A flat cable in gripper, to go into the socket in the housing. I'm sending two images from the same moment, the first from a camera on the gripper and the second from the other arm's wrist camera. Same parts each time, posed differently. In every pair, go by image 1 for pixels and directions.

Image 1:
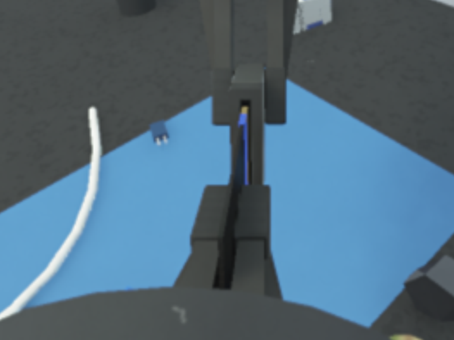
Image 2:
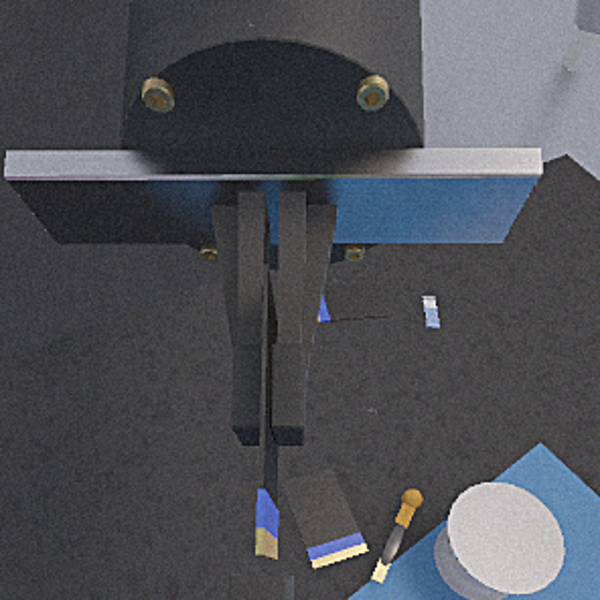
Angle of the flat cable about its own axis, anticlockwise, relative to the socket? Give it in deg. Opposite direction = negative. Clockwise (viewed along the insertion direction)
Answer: 0

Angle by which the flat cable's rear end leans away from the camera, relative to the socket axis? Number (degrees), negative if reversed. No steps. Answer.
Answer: 0

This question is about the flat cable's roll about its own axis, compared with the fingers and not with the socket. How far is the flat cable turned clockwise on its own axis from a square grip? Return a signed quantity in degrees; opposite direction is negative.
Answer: 0
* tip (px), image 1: (245, 161)
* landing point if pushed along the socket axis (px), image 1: (246, 155)

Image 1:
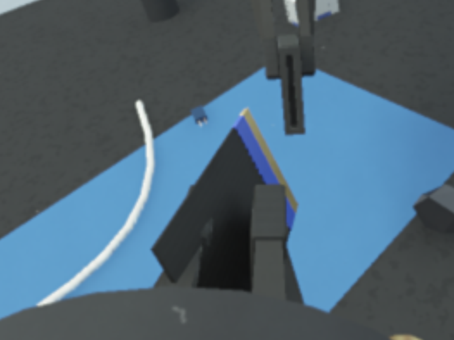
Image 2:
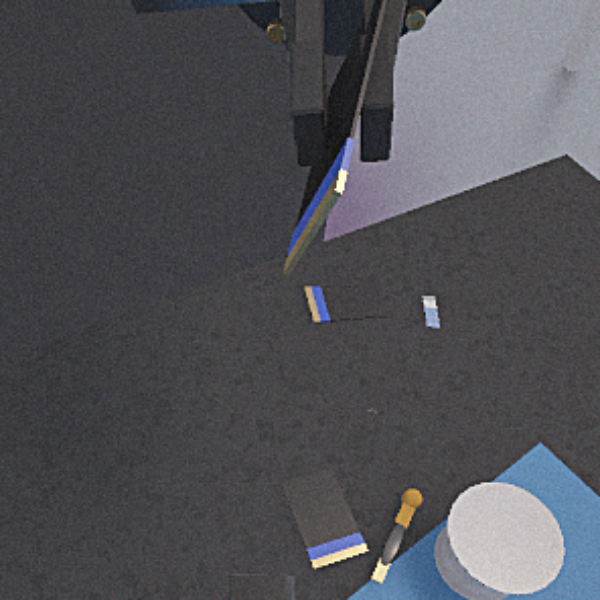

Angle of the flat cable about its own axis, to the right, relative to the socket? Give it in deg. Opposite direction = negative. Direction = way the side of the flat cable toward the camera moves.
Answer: -22

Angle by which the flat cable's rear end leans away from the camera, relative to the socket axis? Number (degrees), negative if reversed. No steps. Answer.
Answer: 2

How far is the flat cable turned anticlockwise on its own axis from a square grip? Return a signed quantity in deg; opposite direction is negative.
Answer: 27
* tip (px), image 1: (271, 158)
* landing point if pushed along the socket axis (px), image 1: (273, 81)
